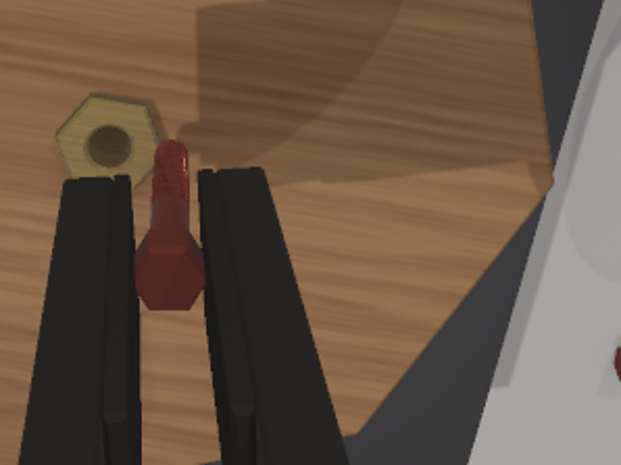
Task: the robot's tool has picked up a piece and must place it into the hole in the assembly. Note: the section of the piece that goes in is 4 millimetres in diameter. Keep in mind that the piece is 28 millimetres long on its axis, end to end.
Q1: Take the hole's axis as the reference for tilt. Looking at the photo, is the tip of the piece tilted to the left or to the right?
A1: To the right.
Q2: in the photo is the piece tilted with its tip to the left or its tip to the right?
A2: right
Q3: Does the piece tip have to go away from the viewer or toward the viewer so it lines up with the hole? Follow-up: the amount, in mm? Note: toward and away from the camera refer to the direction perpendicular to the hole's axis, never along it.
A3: 0.1 mm toward
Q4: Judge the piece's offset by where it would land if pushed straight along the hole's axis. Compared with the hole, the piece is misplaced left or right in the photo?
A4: Right
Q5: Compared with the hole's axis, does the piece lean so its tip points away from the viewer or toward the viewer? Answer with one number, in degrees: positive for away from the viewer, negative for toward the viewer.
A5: -1.0
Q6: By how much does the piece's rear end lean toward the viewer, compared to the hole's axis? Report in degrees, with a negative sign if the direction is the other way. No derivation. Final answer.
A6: -1.0
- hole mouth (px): (109, 148)
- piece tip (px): (171, 155)
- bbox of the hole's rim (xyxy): [87, 127, 131, 169]
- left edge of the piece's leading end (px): (154, 155)
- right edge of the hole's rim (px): (131, 148)
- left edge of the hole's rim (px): (87, 148)
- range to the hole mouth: 11.8 cm
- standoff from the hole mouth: 2.1 mm
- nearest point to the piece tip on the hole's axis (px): (109, 155)
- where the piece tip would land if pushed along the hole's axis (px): (170, 148)
